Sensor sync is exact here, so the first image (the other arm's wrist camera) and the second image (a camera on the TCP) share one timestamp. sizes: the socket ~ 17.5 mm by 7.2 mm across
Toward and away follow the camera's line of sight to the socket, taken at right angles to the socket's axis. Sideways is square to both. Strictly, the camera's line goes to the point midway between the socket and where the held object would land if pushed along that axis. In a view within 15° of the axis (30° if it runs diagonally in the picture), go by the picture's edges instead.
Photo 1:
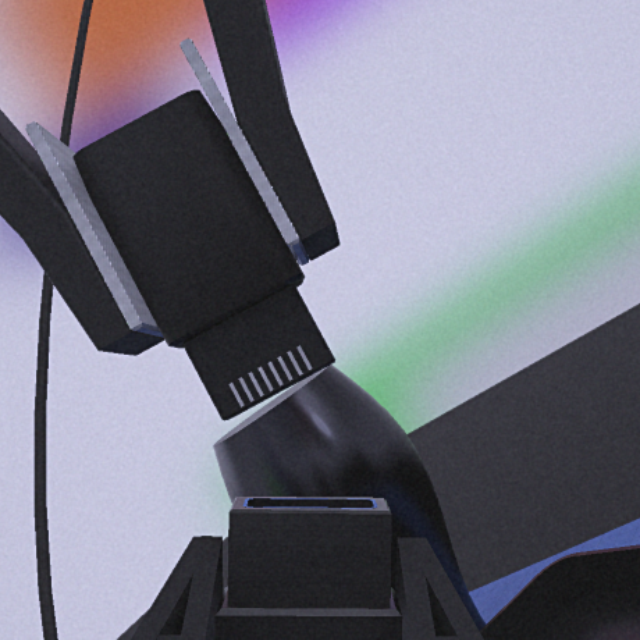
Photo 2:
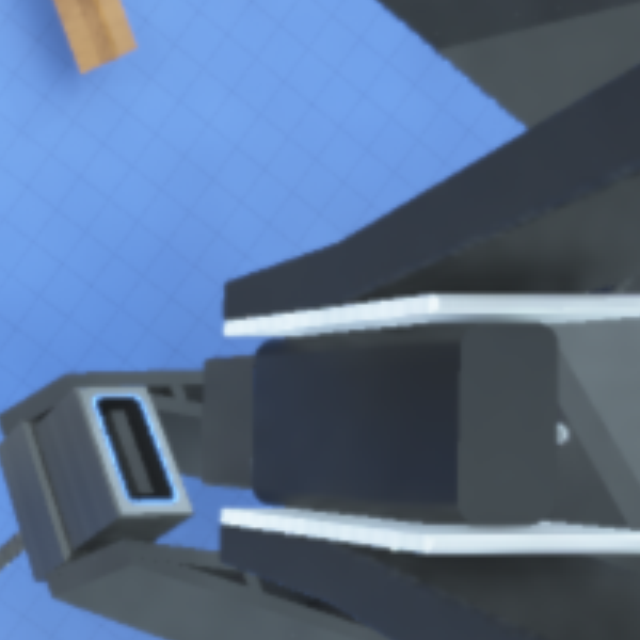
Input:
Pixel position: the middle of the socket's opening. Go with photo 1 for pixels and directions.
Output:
(310, 503)
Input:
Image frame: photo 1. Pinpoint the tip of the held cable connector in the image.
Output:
(280, 391)
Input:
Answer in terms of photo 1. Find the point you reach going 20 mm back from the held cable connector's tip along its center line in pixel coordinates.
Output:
(212, 264)
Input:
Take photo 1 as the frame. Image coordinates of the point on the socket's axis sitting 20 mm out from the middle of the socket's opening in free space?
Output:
(312, 359)
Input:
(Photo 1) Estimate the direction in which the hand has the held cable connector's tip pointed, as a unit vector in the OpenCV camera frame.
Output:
[0.48, 0.88, -0.08]
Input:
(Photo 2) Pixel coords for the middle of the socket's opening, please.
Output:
(134, 448)
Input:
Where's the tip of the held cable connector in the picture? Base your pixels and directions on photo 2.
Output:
(226, 421)
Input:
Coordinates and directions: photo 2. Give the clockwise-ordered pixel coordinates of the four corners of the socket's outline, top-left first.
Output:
(93, 397), (138, 396), (177, 500), (129, 501)
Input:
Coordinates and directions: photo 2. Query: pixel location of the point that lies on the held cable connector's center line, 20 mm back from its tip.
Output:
(338, 422)
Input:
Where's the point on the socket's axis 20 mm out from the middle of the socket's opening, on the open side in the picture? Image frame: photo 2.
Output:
(218, 378)
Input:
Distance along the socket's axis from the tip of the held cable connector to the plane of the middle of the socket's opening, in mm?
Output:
16 mm
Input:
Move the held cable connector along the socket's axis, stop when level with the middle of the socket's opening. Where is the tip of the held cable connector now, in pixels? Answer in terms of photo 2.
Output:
(158, 473)
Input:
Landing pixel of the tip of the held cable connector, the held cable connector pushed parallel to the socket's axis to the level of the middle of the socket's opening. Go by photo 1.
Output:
(279, 505)
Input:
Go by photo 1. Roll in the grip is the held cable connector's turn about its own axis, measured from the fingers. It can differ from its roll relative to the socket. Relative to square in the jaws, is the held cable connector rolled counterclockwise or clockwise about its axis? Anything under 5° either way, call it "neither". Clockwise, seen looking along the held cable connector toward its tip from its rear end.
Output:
neither
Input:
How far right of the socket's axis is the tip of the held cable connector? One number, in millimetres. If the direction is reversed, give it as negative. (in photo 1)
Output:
-4
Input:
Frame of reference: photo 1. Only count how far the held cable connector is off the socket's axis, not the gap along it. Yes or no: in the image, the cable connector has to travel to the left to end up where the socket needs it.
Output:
No
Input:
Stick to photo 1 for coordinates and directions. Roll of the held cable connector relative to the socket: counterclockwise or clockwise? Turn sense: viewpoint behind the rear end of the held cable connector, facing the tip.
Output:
clockwise
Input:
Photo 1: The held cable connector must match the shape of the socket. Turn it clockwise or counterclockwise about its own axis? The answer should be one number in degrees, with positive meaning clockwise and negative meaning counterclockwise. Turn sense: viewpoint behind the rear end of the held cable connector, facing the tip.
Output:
-2
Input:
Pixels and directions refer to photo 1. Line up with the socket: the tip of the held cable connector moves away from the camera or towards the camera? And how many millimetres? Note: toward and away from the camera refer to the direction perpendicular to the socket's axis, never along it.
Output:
2 mm away
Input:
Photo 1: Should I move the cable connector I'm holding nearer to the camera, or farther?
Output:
I should move it farther.
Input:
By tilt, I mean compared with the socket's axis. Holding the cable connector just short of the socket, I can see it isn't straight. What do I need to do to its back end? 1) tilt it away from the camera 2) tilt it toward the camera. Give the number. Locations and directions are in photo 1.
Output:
2
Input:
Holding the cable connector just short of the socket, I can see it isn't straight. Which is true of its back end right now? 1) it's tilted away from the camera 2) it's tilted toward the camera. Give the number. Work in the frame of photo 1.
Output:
1
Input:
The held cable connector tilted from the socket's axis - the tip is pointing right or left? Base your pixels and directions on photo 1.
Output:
right
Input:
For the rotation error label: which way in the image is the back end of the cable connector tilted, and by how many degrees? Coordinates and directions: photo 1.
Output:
Left, 29°
